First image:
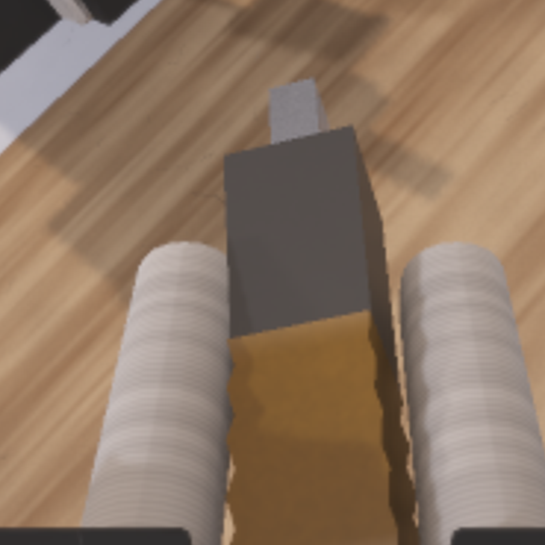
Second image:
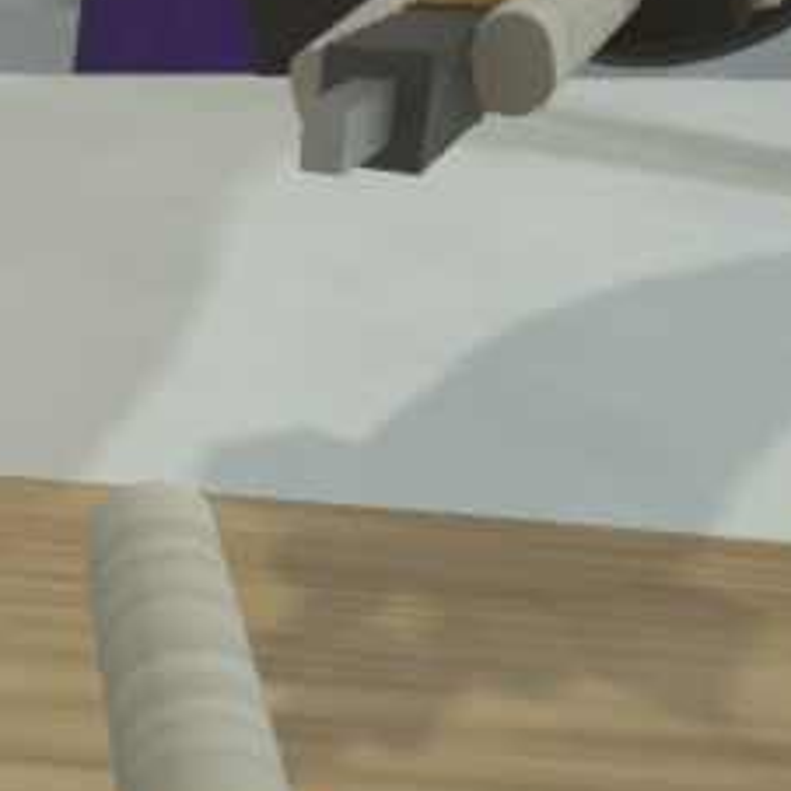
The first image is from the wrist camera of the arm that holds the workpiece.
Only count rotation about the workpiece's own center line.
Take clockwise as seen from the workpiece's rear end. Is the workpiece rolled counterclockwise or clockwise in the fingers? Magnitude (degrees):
14° counterclockwise
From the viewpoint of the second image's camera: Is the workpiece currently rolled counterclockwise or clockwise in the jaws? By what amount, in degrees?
14° clockwise
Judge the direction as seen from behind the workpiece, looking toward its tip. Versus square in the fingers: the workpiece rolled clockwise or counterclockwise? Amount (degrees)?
14° counterclockwise
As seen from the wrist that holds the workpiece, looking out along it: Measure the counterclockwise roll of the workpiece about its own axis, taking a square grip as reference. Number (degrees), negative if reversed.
14
